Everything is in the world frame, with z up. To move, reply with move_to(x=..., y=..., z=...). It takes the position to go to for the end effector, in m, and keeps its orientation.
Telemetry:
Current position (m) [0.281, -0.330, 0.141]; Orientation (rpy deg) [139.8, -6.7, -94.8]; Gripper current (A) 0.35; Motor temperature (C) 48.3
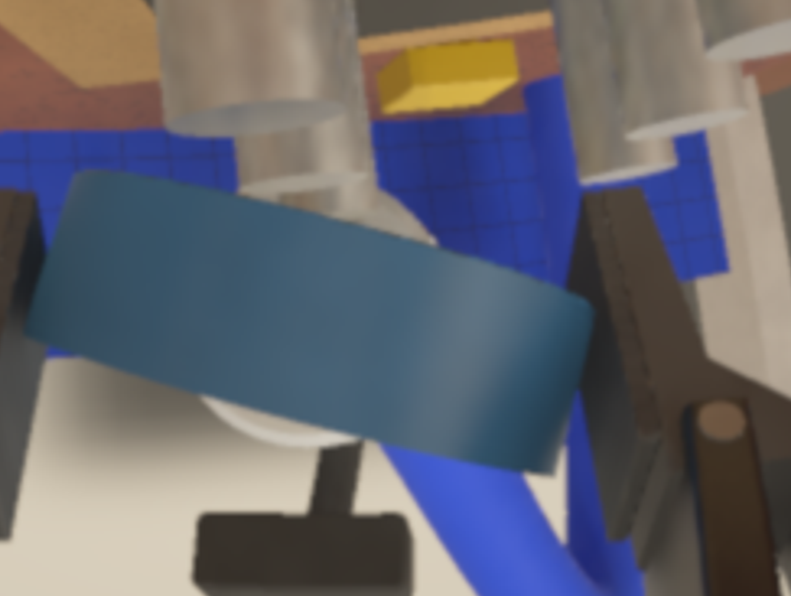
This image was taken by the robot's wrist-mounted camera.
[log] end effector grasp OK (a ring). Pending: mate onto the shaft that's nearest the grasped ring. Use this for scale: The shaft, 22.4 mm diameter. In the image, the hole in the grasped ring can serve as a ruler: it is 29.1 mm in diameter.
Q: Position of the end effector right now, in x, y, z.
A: [0.281, -0.330, 0.141]
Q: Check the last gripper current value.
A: 0.35 A
